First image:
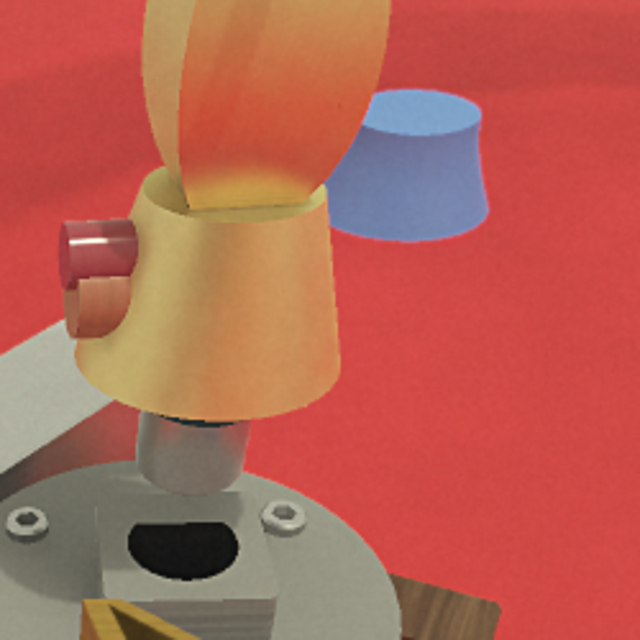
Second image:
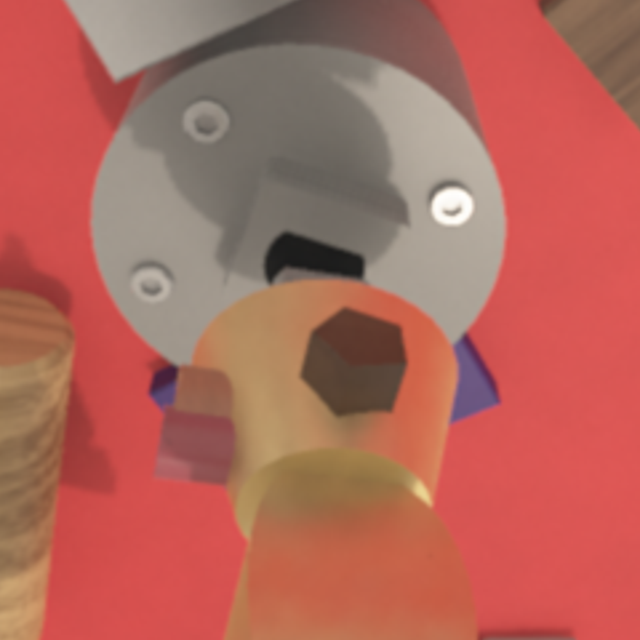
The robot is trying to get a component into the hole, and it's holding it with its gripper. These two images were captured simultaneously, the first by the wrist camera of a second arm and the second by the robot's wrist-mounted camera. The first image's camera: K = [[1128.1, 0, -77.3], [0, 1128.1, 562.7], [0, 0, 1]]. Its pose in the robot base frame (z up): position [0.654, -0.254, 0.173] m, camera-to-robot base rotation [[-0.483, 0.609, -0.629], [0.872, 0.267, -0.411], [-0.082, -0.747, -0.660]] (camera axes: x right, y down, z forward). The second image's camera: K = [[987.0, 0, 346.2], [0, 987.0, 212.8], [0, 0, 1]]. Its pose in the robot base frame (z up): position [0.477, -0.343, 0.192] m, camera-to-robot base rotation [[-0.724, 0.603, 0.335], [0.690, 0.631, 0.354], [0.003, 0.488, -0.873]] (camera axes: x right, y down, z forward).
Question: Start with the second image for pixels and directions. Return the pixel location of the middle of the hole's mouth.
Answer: (314, 267)
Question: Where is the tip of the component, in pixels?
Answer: (320, 297)
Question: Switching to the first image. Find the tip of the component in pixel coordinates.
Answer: (187, 464)
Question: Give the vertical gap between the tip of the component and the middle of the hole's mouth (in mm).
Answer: 11.7 mm
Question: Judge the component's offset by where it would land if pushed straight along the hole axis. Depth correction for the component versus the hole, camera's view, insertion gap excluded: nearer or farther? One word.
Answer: nearer
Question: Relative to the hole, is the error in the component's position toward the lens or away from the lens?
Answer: Away from the lens
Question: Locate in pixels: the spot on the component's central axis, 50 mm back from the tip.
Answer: (250, 84)
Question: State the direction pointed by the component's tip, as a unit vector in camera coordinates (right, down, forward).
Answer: [0.02, 0.75, 0.66]
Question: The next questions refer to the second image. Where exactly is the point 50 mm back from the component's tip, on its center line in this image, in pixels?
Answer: (339, 604)
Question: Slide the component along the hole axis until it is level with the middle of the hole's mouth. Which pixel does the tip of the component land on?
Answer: (322, 252)
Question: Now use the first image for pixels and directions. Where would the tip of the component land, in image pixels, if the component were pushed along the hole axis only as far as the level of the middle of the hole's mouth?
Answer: (181, 531)
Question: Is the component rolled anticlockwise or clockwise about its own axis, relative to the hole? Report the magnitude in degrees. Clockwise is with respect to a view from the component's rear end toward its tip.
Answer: Anticlockwise, 8°
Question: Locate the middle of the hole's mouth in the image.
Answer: (182, 543)
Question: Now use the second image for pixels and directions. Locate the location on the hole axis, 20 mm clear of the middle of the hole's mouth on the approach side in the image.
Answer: (310, 348)
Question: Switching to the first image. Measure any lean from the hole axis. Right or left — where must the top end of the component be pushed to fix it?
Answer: It must be pushed to the left.
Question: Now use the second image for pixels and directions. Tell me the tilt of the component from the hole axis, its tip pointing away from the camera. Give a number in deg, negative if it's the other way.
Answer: -1
